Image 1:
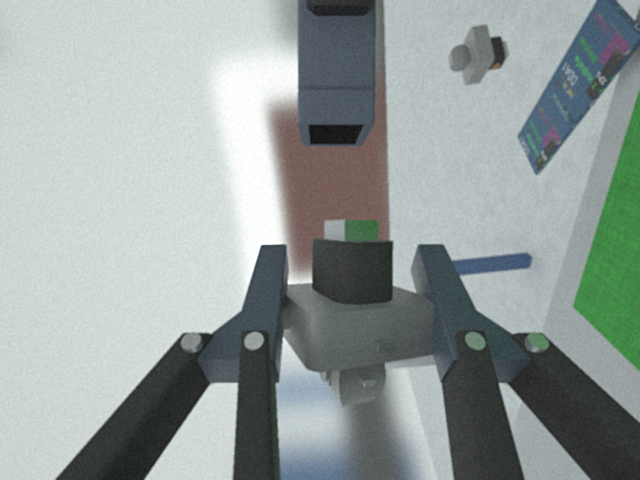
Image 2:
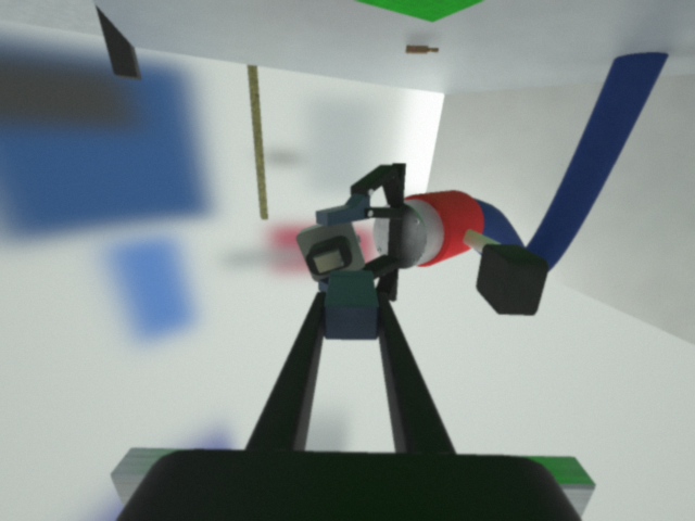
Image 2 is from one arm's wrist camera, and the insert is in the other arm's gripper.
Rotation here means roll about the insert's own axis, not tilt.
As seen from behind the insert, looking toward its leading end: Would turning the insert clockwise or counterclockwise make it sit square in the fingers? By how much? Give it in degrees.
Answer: 19.3° counterclockwise

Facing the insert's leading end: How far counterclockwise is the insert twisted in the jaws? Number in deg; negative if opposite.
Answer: 19.3

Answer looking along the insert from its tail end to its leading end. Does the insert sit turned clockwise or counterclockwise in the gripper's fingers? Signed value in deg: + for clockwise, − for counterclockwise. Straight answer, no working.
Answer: 19.3
